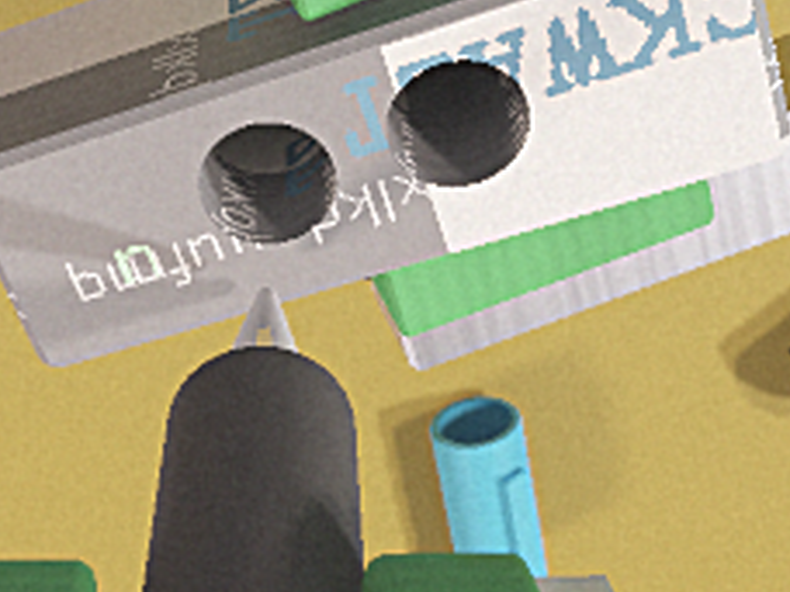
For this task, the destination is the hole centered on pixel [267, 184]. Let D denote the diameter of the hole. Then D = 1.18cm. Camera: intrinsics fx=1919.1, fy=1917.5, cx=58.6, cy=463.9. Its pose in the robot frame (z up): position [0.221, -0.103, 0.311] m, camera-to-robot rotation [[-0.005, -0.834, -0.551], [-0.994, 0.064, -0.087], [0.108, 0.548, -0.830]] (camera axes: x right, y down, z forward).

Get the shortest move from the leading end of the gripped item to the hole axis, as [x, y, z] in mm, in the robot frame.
[8.7, 0.5, 0.5]

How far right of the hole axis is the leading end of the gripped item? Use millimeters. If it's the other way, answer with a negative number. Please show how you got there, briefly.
Tip at [266, 296], hole at [267, 184]
Gap along the axis ≈ 4.0 mm
Pushed straight in, it lands at [266, 272]
Its miss has a component of 1.1 px left
Scale that way ≈ 11.66 px/mm
Offset = 1.1 / 11.66 = 0.1 mm
So: -0.1

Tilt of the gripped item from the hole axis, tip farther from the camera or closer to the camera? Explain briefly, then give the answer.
If it were straight, the gripped item would be seen about 32° from end-on
It's seen about 21° from end-on
Its rear end leans 32 - 21 = 11° closer to the camera, so its tip points farther from the camera
So: farther

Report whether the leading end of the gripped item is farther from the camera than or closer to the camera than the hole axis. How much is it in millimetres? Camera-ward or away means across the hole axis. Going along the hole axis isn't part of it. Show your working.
Tip at [266, 296], hole at [267, 184]
Gap along the axis ≈ 4.0 mm
Pushed straight in, it lands at [266, 272]
Its miss has a component of 87.5 px farther from the camera
Scale that way ≈ 10.06 px/mm
Offset = 87.5 / 10.06 = 8.7 mm
So: 8.7 mm farther

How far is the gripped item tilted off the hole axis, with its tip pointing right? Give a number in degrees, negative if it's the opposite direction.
1

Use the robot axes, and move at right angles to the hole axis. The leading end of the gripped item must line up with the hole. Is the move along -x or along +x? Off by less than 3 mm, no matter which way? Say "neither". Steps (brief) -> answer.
Move right ≈ 0.1 mm, along [0.06, -0.98, 0.20]
Move farther from the camera ≈ -8.7 mm, along [-1.00, -0.07, -0.06]
x: 0.1 × 0.06 + -8.7 × -1.0 = 8.7 mm
So: +x

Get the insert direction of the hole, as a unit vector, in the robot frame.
[0.07, -0.19, -0.98]
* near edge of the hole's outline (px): [267, 122]
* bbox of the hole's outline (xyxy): [198, 122, 336, 244]
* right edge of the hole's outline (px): [337, 183]
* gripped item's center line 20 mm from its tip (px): [262, 391]
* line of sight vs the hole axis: 29°
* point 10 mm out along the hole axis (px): [267, 245]
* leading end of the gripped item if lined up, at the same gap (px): [267, 208]
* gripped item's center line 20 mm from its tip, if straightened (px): [266, 434]
